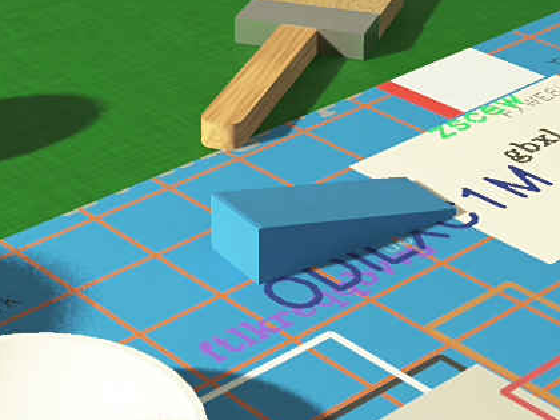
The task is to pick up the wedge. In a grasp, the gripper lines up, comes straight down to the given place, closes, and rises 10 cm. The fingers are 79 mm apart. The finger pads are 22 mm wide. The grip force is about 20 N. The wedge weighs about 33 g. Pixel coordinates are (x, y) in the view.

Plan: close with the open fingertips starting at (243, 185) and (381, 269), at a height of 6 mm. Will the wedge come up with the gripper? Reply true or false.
true
